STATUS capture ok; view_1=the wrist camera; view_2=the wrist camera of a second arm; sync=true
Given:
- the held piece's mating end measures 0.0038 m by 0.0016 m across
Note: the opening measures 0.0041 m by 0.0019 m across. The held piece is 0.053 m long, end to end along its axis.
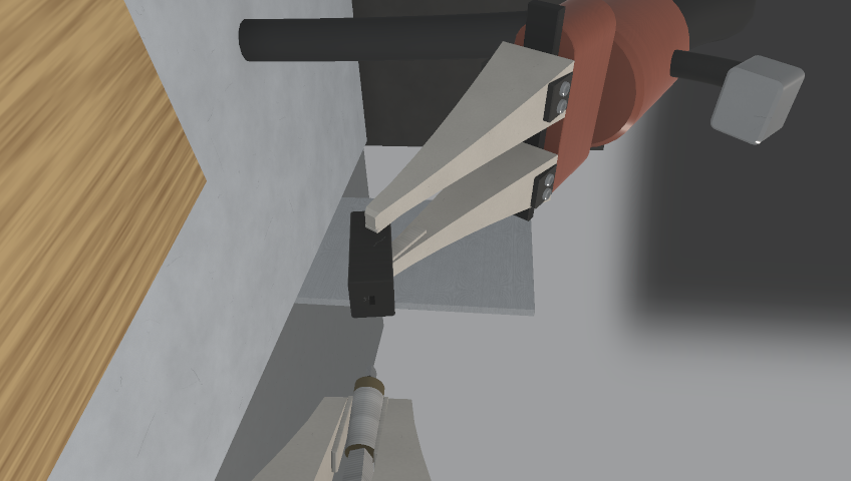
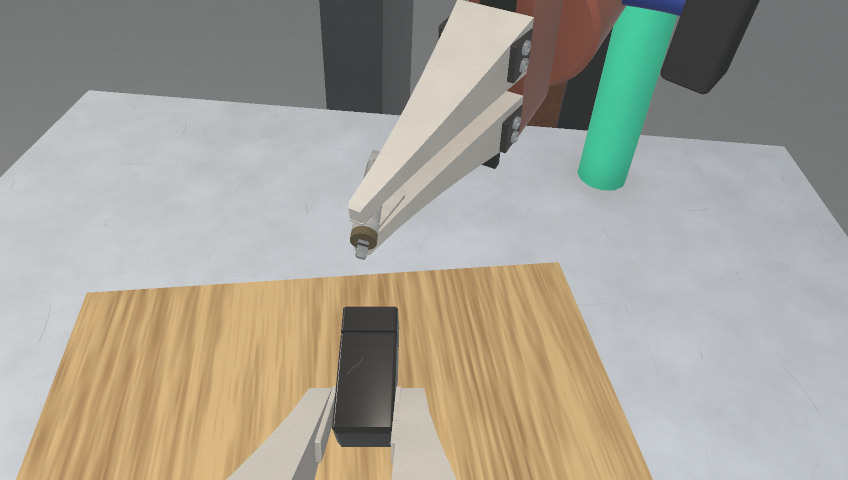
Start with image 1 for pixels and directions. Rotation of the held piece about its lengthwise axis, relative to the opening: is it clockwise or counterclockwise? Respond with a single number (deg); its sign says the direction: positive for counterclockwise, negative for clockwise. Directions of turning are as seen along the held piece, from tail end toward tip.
+22
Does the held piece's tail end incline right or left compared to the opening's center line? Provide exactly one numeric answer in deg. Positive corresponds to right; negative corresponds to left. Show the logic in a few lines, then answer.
Tip at (372, 367)
30 mm back along its center line: (360, 459)
If it were straight, that would be at (372, 462)
The difference has a component of 11.9 px left
At about 3.94 px/mm, that's 11.9 / 3.94 = 3.0 mm
Its tail end leans asin(3.0 / 30) = 6° that way, so its tip points right
Answer: -6
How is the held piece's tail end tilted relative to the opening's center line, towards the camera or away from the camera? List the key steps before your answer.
If it were straight, the held piece would be seen about 52° from end-on
It's seen about 50° from end-on
Its tail end leans 52 - 50 = 2° towards the camera, so its tip points away from the camera
Answer: towards
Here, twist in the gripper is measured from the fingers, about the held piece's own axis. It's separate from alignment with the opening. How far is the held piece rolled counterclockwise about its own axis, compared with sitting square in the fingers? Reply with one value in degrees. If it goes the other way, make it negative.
+22
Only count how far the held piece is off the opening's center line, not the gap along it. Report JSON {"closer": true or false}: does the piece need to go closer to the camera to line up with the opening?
{"closer": true}
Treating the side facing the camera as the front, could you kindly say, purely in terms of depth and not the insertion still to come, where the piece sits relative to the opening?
Behind it
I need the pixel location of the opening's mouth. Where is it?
(372, 300)
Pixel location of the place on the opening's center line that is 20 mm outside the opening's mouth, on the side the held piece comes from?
(372, 349)
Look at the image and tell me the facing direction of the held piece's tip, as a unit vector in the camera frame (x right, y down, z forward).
[0.02, -0.61, 0.79]
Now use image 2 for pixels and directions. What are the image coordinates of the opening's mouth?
(372, 317)
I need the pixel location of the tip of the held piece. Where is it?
(360, 258)
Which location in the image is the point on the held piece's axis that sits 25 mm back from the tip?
(369, 205)
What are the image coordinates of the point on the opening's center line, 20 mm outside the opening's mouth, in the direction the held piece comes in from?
(375, 263)
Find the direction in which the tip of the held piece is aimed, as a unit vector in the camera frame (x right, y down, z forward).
[-0.05, 0.74, -0.67]
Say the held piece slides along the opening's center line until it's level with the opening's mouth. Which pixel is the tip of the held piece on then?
(356, 317)
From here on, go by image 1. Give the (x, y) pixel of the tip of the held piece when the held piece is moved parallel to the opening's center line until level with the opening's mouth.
(371, 311)
